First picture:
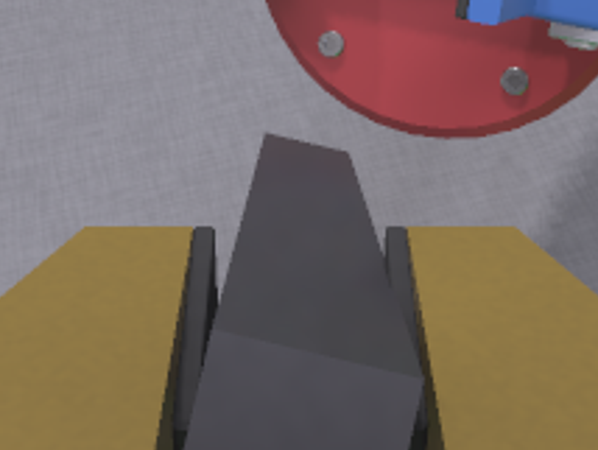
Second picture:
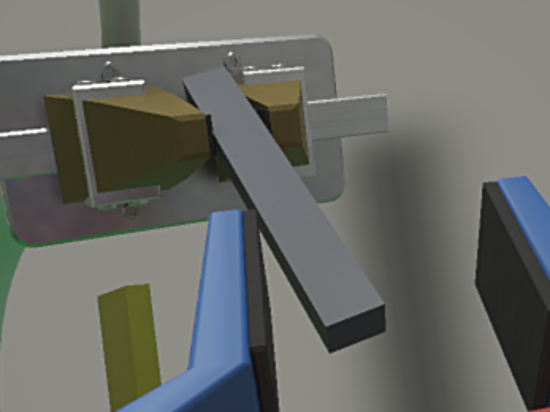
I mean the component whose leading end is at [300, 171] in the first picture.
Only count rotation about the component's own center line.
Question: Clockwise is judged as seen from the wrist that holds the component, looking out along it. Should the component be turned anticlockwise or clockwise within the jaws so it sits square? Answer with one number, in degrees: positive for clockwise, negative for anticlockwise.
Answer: -13
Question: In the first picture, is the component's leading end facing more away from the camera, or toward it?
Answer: away
